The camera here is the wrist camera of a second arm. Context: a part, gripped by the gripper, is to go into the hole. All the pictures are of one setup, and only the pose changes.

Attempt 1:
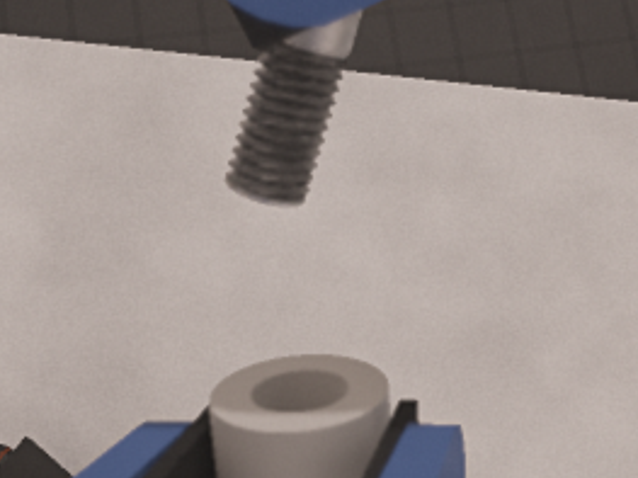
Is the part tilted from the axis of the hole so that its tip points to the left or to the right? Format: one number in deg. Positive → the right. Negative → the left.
-19

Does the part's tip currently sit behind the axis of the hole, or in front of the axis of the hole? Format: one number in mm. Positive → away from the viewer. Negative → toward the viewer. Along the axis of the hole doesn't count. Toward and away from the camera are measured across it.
+2
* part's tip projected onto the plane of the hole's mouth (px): (281, 383)
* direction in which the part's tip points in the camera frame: [-0.33, 0.91, 0.26]

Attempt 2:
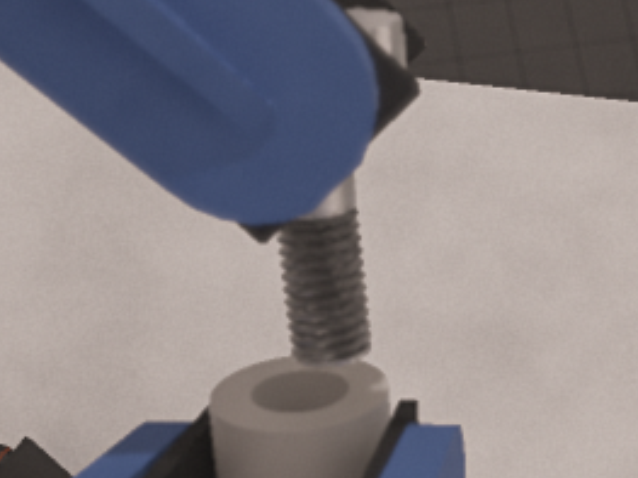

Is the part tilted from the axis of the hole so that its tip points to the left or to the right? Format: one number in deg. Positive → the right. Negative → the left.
+2
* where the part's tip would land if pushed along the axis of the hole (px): (335, 389)
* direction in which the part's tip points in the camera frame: [0.04, 0.95, 0.32]

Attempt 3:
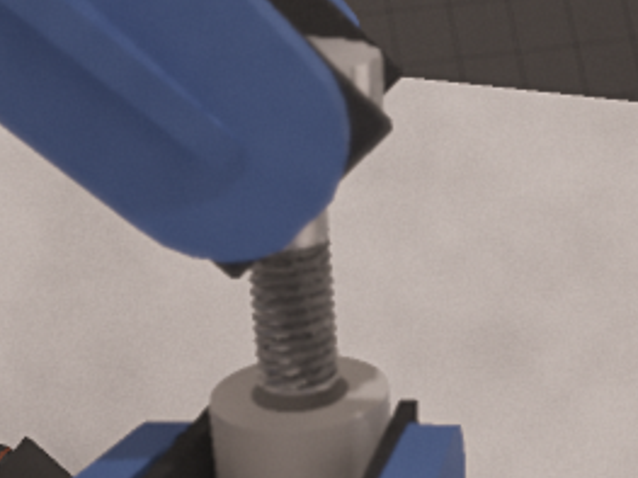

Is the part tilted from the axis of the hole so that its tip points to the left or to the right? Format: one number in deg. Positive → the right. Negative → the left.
0

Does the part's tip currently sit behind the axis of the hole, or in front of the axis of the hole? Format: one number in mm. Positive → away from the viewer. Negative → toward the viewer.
0
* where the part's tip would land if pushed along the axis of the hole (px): (300, 390)
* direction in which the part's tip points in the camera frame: [0.00, 0.94, 0.35]

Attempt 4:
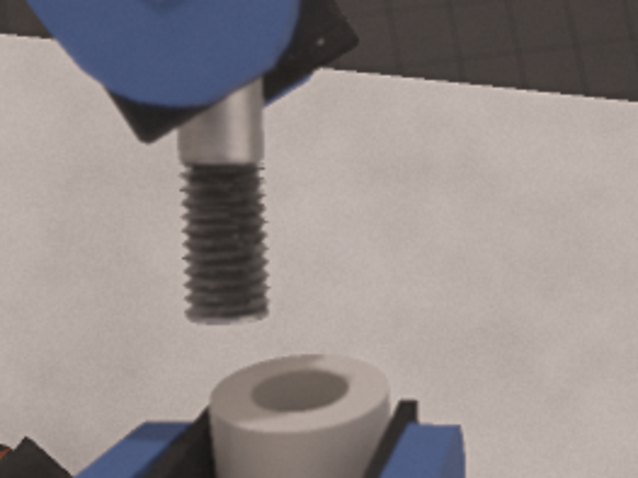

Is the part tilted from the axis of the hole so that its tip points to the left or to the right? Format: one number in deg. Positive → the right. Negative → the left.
-3

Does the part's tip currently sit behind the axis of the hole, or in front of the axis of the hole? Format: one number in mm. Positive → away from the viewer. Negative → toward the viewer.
-1
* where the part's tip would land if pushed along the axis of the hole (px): (236, 401)
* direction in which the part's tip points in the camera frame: [0.00, 0.99, 0.15]
